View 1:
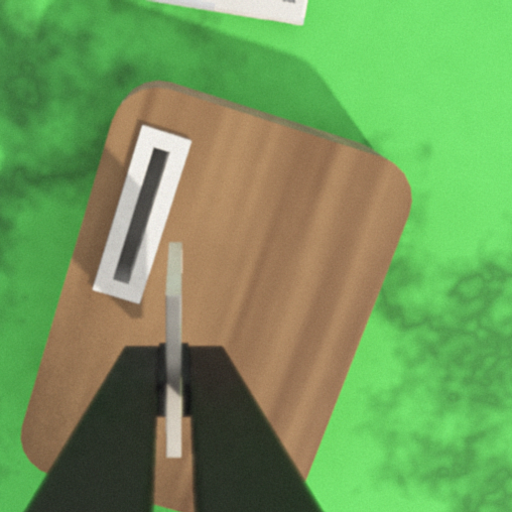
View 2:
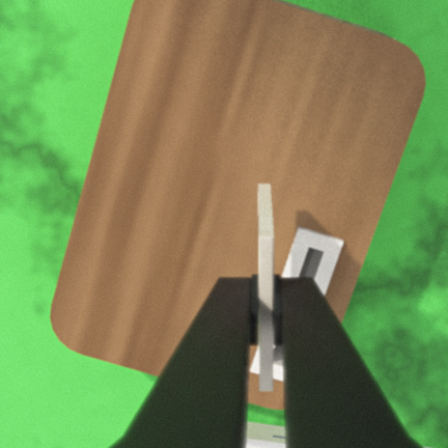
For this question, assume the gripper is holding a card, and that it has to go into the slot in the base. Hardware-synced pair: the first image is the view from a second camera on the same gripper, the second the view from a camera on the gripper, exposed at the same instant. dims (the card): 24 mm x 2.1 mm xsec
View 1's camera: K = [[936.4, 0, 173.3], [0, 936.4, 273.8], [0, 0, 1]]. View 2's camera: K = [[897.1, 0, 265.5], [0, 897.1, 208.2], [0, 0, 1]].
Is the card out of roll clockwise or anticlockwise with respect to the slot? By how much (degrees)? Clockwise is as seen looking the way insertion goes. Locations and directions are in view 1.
18 degrees anticlockwise

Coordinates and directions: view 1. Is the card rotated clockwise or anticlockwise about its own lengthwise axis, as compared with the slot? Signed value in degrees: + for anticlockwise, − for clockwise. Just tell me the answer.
18

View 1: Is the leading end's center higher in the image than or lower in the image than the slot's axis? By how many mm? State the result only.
15 mm lower

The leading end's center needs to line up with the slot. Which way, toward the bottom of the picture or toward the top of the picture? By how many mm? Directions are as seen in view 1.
15 mm up

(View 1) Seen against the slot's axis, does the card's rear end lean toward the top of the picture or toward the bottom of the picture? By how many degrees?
0 degrees

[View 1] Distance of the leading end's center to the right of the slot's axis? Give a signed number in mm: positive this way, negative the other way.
6

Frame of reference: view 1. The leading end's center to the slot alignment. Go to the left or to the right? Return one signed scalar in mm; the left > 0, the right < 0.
6

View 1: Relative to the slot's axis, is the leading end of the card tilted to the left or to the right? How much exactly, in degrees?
1 degree right

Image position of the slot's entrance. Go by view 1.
(140, 216)

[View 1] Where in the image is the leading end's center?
(175, 310)

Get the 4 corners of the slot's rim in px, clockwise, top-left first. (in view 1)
(153, 146), (170, 152), (128, 284), (112, 279)

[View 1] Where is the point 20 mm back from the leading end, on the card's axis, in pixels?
(174, 349)

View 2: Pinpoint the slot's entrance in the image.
(296, 308)

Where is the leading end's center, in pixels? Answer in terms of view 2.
(264, 248)

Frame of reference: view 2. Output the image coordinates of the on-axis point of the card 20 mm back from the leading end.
(265, 287)

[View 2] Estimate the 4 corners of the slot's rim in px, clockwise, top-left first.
(308, 246), (324, 251), (283, 367), (268, 362)

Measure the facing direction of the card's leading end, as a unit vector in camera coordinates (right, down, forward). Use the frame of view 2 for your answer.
[-0.01, -0.26, 0.96]

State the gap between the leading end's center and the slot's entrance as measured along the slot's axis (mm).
8

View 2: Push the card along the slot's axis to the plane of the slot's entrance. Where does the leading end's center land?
(264, 235)

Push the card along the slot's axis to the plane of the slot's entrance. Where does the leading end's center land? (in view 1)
(175, 296)
